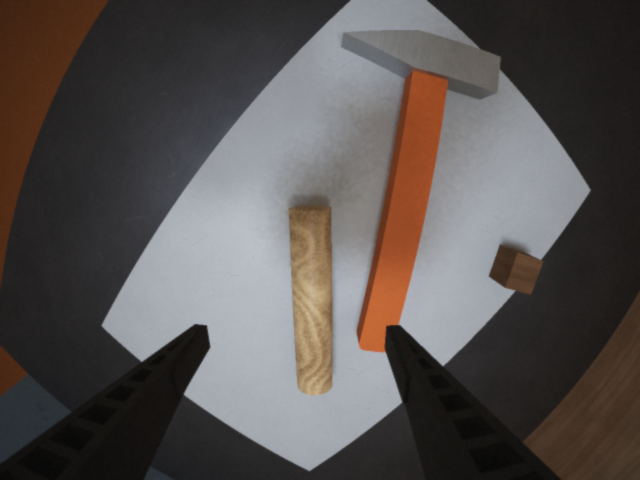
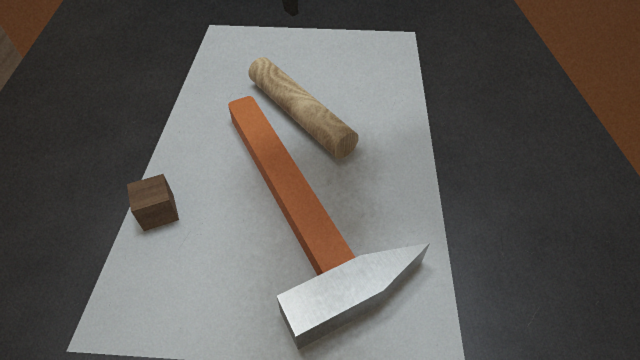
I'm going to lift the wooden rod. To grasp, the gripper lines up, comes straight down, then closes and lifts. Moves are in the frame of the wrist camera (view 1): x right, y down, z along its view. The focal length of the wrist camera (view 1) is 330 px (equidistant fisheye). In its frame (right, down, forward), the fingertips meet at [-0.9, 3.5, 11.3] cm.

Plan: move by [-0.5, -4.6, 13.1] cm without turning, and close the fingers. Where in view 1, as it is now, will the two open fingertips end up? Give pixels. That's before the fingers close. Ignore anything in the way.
[258, 225] and [344, 224]

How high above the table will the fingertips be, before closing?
0.8 cm

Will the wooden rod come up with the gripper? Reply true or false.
true

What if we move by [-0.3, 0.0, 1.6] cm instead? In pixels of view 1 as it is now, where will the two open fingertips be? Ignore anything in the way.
[214, 325] and [370, 326]
